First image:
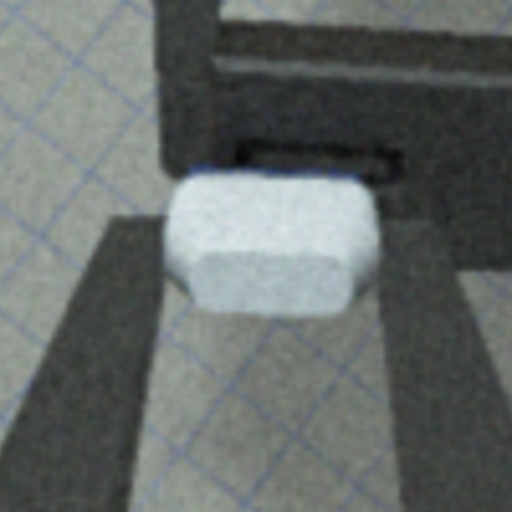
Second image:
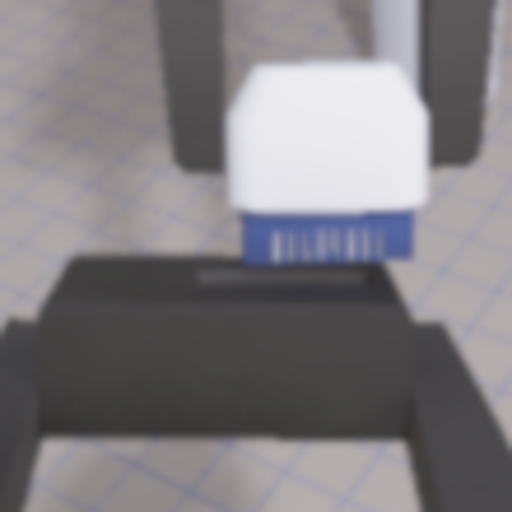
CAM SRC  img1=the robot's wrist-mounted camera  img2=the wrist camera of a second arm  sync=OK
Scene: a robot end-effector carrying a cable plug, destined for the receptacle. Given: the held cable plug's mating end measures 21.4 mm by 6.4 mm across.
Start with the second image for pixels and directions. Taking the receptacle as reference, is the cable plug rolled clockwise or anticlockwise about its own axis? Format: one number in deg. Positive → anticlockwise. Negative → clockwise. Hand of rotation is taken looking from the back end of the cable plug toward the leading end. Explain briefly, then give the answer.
Across its leading end, its midline runs from (241, 258) to (411, 254)
Matched to the receptacle, that would run from (241, 257) to (411, 254)
So it's rolled about 1° anticlockwise
Final answer: +1

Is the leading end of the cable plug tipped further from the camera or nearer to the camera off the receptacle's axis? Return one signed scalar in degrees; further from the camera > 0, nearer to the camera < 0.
+2

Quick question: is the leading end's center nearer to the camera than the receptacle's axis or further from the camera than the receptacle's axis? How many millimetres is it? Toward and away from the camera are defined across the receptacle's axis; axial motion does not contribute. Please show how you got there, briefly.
The second image: leading end at (326, 256), receptacle at (282, 277)
The first image: leading end at (273, 192), receptacle at (319, 167)
Let g be the gap along the axis, d the offset away from the second image's camera, and s the offset to the right in the second image
s ≈ 5.4 mm
In the second image it looks 2.8 mm out along the axis: 0.97 g + 0.23 d = 2.8
In the first image it looks 3.4 mm out along the axis: 0.43 g + 0.9 d - 0.08 s = 3.4
Solving: g = 2.1 mm, d = 3.2 mm
Final answer: further, 3.2 mm

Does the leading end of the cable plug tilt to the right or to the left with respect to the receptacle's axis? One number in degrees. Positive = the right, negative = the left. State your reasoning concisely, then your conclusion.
Leading end at (326, 256)
20 mm back along its center line: (325, 99)
If it were straight, that would be at (329, 98)
The difference has a component of 4.3 px to the left
At about 8.09 px/mm, that's 4.3 / 8.09 = 0.5 mm
Its back end leans asin(0.5 / 20) = 1° that way, so its leading end points to the right
Final answer: +1
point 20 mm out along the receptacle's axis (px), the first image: (317, 242)
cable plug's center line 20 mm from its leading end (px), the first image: (271, 266)
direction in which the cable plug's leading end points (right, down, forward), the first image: [0.02, -0.32, 0.95]
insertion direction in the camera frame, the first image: [0.05, -0.35, 0.93]
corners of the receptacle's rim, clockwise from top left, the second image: (195, 270), (367, 272), (372, 285), (194, 283)
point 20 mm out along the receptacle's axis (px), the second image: (284, 117)
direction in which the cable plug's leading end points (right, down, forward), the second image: [0.02, 0.99, 0.16]
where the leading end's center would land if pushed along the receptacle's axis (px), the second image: (326, 272)
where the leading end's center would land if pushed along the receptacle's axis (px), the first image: (274, 185)
